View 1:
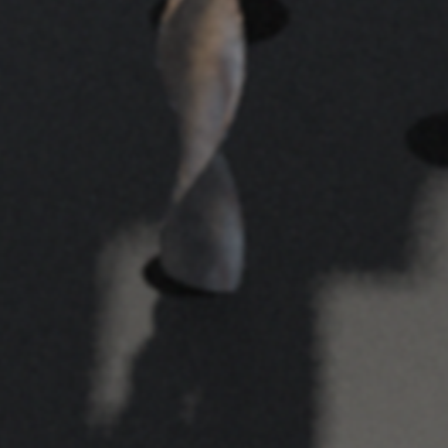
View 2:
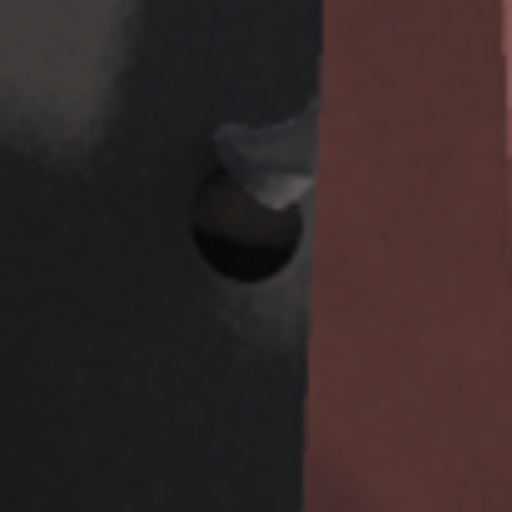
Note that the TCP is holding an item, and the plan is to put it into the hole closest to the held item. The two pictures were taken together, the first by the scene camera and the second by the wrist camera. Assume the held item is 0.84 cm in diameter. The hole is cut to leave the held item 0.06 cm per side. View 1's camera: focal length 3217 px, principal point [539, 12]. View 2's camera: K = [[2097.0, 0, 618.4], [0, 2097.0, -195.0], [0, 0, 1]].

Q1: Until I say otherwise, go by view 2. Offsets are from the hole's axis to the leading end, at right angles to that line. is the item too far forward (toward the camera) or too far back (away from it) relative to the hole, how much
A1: too far back, 1.4 mm

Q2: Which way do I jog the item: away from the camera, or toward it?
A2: toward

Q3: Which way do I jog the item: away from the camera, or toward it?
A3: toward

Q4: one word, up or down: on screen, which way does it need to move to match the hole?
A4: down

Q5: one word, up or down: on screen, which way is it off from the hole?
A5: up
